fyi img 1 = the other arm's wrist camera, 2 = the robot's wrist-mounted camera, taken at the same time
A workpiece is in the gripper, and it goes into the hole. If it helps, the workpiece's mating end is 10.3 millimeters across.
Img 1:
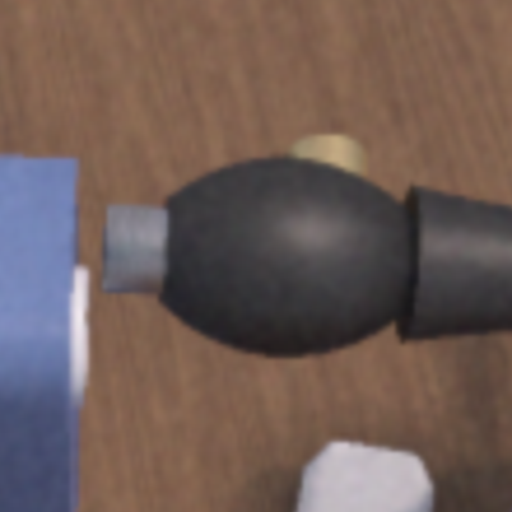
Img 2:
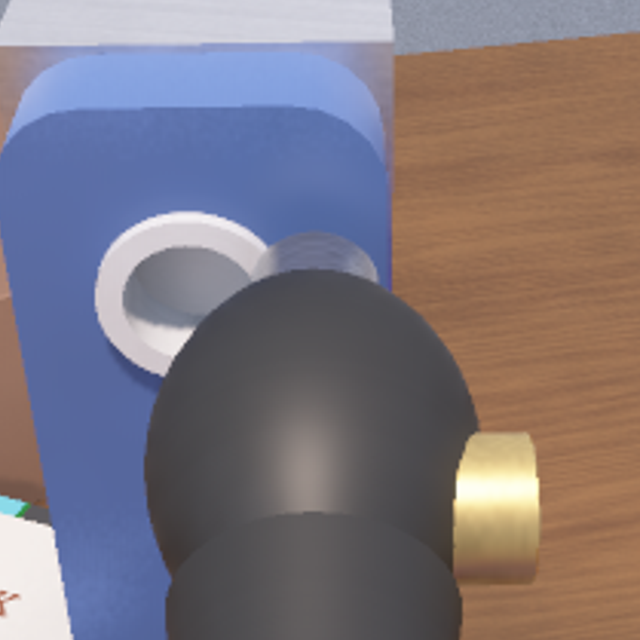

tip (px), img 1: (103, 248)
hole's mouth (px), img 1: (85, 337)
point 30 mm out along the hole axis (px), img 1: (347, 344)
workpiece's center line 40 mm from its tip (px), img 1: (447, 266)
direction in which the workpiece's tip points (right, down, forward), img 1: [-1.00, -0.05, -0.03]
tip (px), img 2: (314, 282)
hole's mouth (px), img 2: (191, 304)
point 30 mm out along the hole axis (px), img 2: (157, 557)
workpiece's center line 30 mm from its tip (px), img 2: (314, 555)
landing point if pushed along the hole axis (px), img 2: (314, 270)
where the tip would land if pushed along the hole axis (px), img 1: (88, 247)
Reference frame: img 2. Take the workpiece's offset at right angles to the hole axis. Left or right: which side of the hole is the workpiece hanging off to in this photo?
right
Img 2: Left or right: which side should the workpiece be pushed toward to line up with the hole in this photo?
left
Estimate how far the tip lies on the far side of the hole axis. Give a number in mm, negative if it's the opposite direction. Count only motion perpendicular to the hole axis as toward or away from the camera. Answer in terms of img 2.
-4.2
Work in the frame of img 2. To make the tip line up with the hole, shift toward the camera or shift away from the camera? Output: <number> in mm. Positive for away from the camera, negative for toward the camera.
4.2
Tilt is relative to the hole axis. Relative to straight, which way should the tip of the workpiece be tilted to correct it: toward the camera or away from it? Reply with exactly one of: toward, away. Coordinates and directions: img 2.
away
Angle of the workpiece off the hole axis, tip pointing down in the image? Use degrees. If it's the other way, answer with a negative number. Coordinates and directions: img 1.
-2
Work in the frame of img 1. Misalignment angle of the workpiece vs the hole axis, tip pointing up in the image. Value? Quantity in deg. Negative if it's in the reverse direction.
2
